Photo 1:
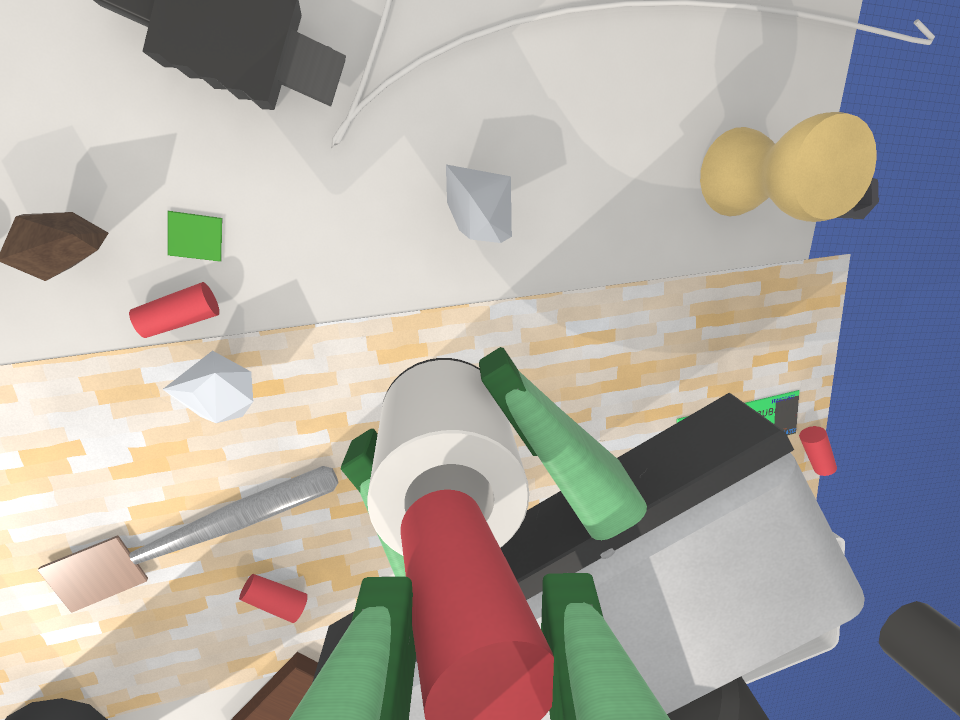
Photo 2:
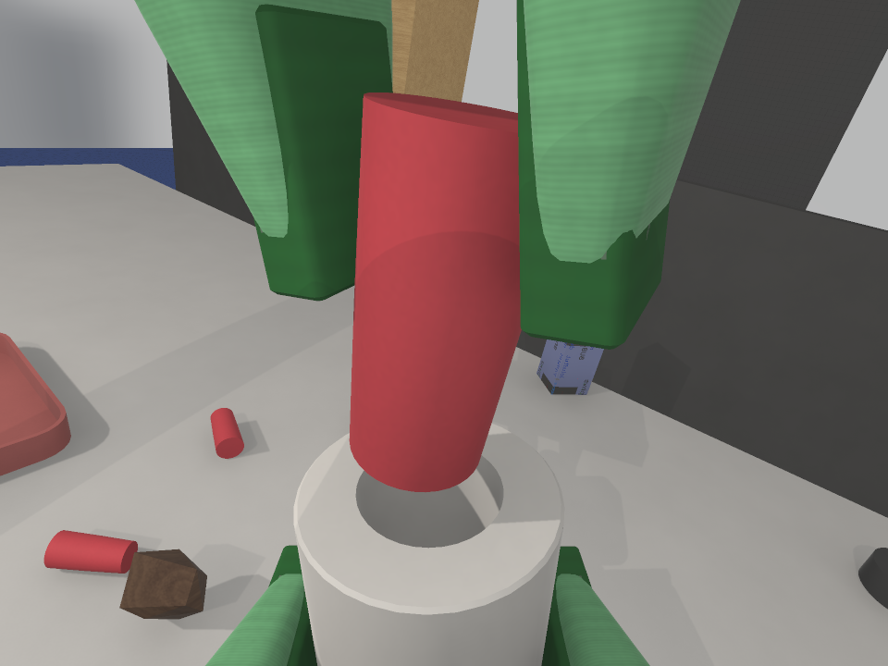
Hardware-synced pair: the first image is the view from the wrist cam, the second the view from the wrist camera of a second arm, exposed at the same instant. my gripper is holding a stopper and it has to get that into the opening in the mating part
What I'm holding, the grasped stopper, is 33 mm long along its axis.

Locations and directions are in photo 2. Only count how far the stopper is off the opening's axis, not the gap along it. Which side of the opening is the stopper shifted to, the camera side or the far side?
The far side, 1 mm.
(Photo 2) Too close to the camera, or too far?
Too far.
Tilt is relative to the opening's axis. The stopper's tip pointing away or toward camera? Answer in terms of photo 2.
away
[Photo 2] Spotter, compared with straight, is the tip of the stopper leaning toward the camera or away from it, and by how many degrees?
Away from the camera, 4°
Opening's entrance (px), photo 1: (449, 502)
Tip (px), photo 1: (441, 525)
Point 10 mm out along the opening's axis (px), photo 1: (452, 539)
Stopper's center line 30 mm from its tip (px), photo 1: (487, 675)
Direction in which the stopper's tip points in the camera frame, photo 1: [-0.25, -0.32, 0.91]
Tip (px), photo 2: (416, 441)
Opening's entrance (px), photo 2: (430, 487)
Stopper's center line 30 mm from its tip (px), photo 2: (466, 153)
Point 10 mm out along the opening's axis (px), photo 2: (429, 413)
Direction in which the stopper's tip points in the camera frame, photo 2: [-0.16, 0.86, 0.49]
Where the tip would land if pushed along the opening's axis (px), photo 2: (417, 482)
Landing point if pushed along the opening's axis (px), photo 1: (440, 504)
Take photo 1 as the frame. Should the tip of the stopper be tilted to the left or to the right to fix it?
The tip should be tilted to the right.
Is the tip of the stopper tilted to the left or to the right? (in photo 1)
The tip is tilted to the left.
